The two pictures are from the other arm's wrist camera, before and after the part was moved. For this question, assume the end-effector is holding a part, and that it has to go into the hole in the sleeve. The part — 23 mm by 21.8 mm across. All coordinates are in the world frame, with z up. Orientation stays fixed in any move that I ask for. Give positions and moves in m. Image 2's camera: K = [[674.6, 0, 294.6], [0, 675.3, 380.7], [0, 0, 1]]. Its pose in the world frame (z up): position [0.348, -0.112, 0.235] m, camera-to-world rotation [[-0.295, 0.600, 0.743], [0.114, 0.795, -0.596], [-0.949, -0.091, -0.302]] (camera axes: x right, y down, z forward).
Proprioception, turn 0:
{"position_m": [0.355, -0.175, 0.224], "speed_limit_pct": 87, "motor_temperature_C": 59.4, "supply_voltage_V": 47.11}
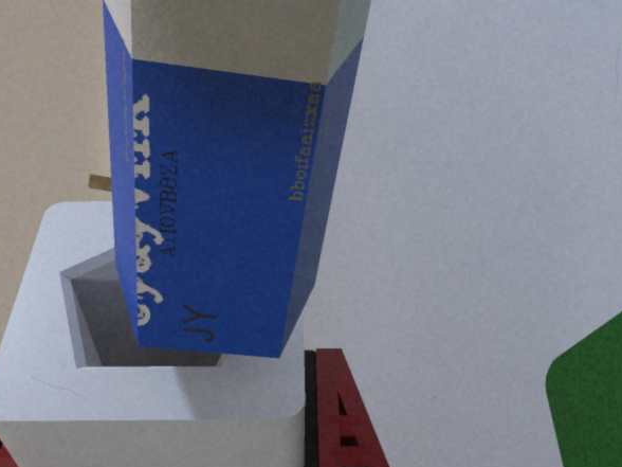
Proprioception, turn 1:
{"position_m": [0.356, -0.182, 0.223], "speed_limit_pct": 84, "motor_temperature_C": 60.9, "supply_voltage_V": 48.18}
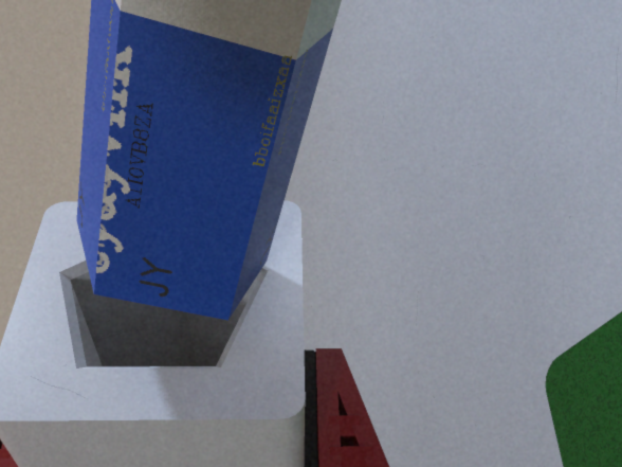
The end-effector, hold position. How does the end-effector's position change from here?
[0.000, 0.000, 0.000]
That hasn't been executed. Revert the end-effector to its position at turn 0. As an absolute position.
[0.355, -0.175, 0.224]
